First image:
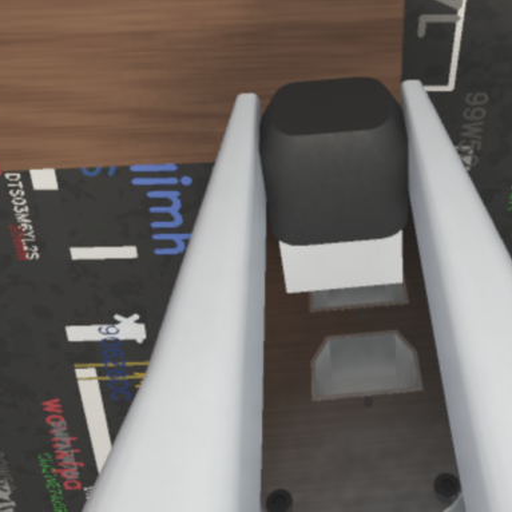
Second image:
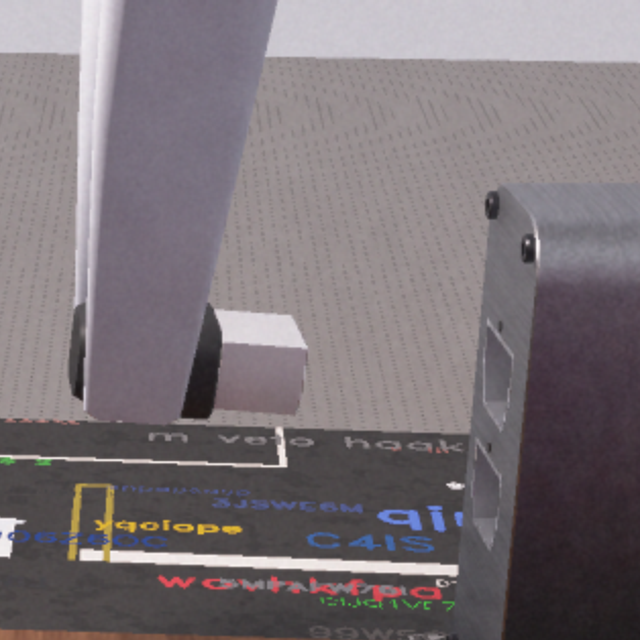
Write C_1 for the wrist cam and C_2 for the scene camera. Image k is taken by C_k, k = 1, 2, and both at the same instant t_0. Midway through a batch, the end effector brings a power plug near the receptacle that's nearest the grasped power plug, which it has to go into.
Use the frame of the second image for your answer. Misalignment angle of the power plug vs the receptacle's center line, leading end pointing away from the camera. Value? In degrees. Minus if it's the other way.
1

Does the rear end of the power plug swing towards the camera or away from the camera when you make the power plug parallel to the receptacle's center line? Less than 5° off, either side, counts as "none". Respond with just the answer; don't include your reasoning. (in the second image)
none

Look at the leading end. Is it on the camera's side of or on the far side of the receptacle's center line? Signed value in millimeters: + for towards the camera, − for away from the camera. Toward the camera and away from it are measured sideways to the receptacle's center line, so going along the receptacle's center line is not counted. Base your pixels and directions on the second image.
4.0

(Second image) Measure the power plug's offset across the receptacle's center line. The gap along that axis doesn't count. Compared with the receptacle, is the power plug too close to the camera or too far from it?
Too close

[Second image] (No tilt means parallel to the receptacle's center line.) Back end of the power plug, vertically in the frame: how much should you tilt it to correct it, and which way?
4°, down

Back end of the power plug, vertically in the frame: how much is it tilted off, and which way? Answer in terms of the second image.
4°, up

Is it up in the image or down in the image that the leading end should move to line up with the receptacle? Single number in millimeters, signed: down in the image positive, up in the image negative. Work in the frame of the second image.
1.7

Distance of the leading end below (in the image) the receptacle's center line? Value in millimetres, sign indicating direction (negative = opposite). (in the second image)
-1.7
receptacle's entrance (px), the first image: (364, 363)
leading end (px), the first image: (342, 259)
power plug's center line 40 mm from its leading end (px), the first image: (331, 113)
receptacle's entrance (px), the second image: (496, 377)
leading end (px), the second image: (295, 367)
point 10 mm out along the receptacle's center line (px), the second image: (443, 377)
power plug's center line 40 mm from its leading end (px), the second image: (84, 351)
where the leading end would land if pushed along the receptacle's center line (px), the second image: (501, 368)
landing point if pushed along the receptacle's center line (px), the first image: (351, 374)
